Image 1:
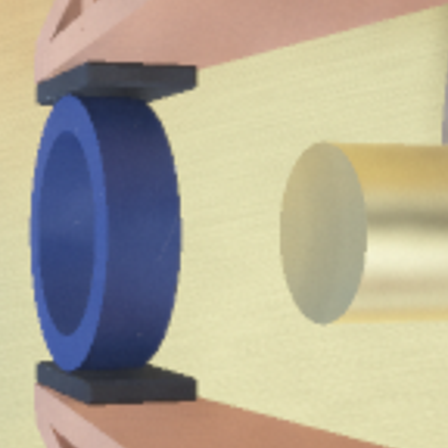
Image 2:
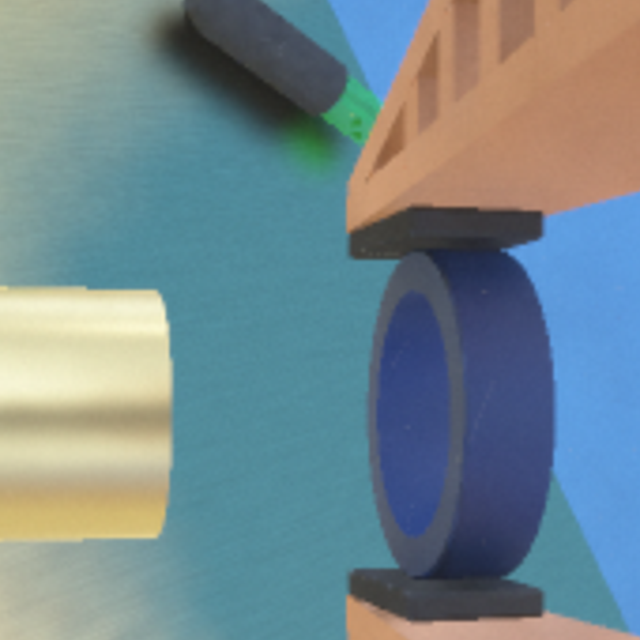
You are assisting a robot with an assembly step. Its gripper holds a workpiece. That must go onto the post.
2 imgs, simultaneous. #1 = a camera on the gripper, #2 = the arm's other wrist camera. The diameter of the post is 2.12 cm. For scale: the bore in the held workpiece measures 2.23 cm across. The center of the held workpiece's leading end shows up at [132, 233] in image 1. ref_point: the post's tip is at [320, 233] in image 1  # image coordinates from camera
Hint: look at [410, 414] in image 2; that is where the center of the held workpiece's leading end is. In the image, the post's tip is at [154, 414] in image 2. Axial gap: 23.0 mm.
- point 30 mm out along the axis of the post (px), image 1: [72, 233]
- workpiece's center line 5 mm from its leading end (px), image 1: [89, 233]
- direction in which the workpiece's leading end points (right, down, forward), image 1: [0.96, 0.00, 0.28]
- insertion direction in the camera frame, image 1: [0.96, 0.00, 0.28]
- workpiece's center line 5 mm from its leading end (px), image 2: [463, 414]
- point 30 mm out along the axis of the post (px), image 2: [483, 414]
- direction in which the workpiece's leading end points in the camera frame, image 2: [-0.96, 0.00, -0.28]
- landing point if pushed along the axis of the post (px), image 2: [154, 414]
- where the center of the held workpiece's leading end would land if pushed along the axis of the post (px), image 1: [320, 233]
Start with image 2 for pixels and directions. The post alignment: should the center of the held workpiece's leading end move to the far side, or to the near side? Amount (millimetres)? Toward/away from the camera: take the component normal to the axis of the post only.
0 mm
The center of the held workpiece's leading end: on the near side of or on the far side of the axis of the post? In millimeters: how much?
0 mm
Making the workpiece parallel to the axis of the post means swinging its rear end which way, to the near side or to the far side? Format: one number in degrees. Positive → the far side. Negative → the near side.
0
